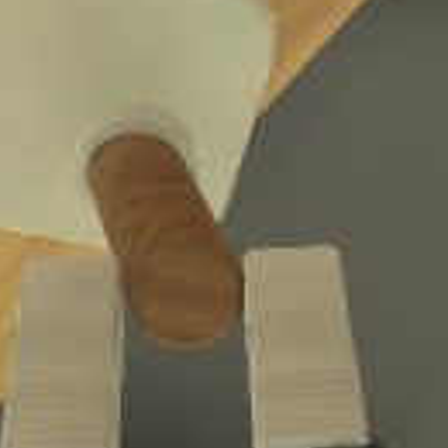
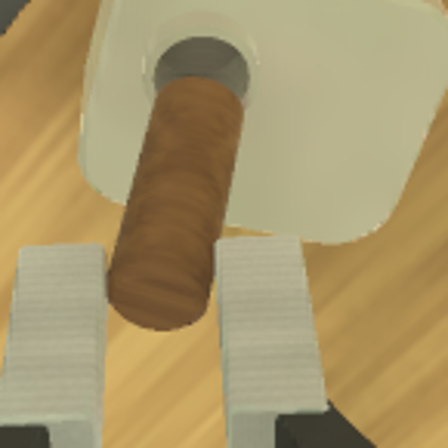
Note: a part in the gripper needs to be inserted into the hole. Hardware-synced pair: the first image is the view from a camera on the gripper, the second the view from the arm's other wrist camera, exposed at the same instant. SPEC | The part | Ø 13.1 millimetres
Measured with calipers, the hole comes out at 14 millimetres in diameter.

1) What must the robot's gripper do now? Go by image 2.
Tilt the part's tail end 11° right and 11° towards the camera, pivoting on its leading end. Shift the part 2 mm towards the camera. Then push it straight in.
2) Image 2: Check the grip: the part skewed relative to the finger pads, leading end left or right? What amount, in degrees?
11° right
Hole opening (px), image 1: [136, 175]
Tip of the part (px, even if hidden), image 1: [137, 176]
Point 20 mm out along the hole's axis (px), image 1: [132, 265]
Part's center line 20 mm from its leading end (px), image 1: [164, 238]
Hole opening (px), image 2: [201, 78]
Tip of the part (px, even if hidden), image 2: [200, 105]
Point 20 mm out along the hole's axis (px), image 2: [206, 153]
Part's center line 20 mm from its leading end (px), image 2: [177, 206]
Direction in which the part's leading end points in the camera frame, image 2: [0.15, -0.71, 0.69]
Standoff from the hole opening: 4 mm
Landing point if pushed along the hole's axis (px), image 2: [199, 92]
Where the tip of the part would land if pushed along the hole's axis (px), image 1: [137, 161]
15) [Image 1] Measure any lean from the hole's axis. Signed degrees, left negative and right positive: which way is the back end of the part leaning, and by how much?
+10°
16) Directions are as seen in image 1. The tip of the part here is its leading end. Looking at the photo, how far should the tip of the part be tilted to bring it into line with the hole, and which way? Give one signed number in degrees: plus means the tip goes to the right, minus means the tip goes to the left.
10°
